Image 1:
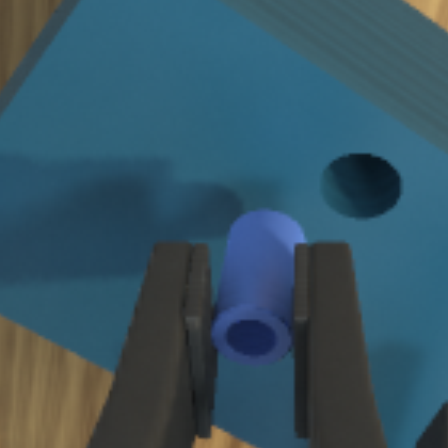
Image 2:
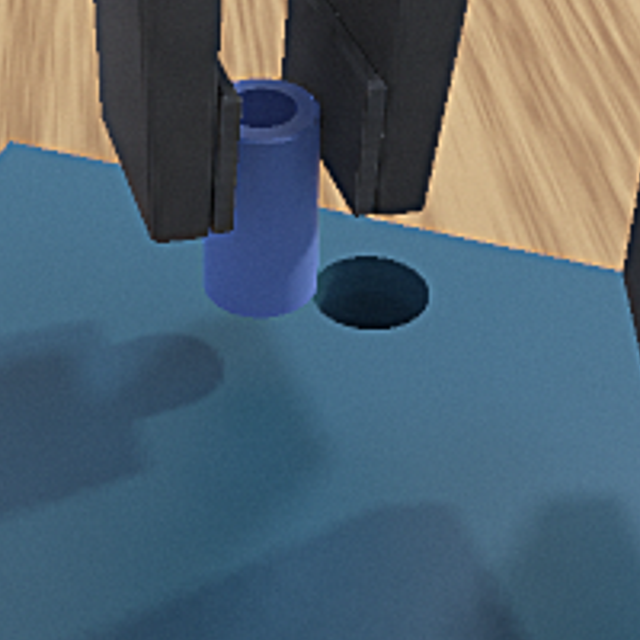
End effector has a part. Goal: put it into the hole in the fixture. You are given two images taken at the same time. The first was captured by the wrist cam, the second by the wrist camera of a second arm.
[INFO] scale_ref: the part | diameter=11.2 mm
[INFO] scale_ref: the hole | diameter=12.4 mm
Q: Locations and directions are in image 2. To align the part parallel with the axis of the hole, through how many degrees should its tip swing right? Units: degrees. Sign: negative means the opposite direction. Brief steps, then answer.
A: Tip at (260, 281)
20 mm back along its center line: (260, 108)
If it were straight, that would be at (260, 108)
The difference has a component of 0.0 px right
At about 10.79 px/mm, that's 0.0 / 10.79 = 0.0 mm
Its rear end leans asin(0.0 / 20) = 0° that way
Final answer: 0

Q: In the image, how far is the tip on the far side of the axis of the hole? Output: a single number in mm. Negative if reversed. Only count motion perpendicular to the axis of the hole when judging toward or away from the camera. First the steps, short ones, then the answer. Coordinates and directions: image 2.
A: Image 2: tip at (260, 281), hole at (370, 292)
Image 1: tip at (266, 239), hole at (360, 186)
Let g be the gap along the axis, d the offset away from image 2's camera, and s the offset to the right in image 2
s ≈ -11.2 mm
In image 2 it looks 0.5 mm out along the axis: 0.79 g + 0.62 d + 0.02 s = 0.5
In image 1 it looks 8.5 mm out along the axis: 0.61 g - 0.76 d + 0.24 s = 8.5
Solving: g = 7.7 mm, d = -8.6 mm
Final answer: -8.6

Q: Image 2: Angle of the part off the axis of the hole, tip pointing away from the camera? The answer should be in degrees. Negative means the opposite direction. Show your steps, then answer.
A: If it were straight, the part would be seen about 52° from end-on
It's seen about 52° from end-on
Its rear end leans 52 - 52 = 0°
Final answer: 0
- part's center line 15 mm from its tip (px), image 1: (255, 311)
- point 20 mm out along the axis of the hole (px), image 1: (355, 277)
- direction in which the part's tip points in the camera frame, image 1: [0.06, -0.61, 0.79]
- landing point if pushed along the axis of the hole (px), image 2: (259, 343)
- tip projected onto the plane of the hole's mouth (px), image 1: (272, 207)
